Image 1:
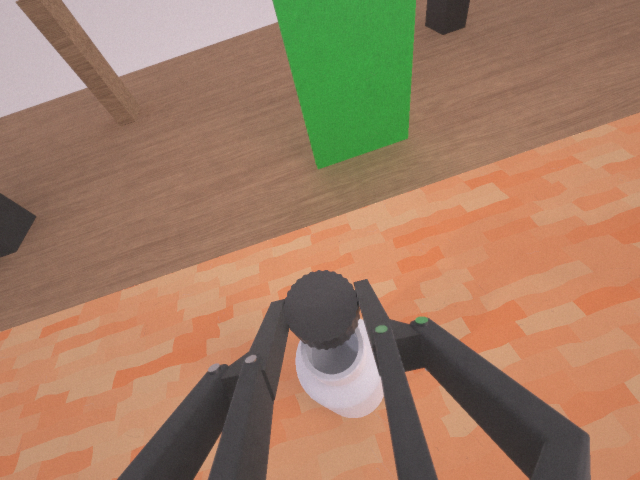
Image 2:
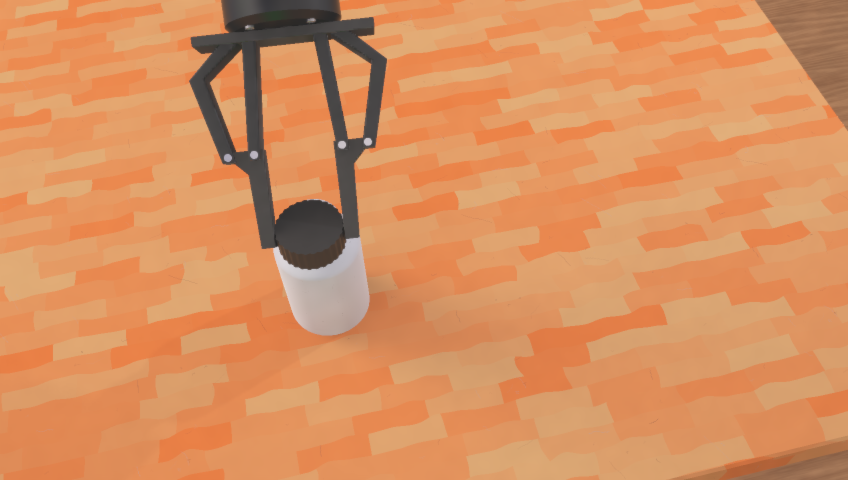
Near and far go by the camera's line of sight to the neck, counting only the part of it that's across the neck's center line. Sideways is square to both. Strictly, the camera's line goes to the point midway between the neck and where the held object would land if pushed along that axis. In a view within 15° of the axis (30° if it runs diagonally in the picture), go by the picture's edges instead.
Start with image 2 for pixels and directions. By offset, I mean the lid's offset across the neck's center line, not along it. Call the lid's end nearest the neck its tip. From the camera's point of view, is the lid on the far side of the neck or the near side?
The near side

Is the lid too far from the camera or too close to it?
Too close to the camera, by 17 mm.

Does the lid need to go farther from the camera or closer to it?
Farther from the camera, by 17 mm.
